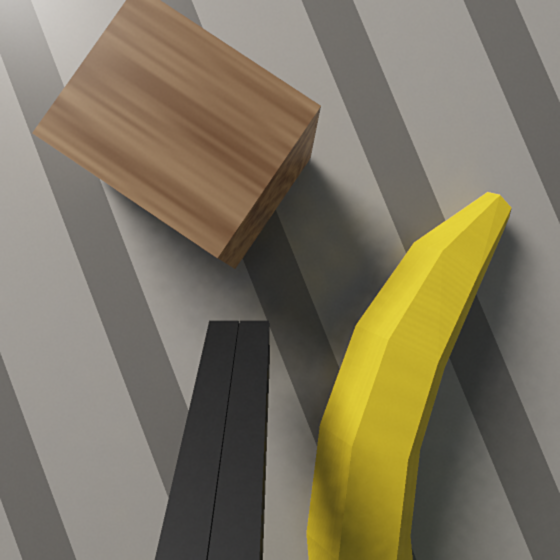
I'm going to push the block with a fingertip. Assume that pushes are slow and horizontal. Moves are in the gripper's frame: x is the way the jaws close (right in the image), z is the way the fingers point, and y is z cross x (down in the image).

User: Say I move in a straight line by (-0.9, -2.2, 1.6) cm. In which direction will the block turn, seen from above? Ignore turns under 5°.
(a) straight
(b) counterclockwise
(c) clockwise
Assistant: a

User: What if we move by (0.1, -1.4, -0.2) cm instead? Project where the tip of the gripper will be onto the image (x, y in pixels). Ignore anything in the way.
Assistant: (238, 293)

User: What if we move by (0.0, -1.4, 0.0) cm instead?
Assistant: (237, 288)

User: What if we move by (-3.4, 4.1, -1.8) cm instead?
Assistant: (110, 504)
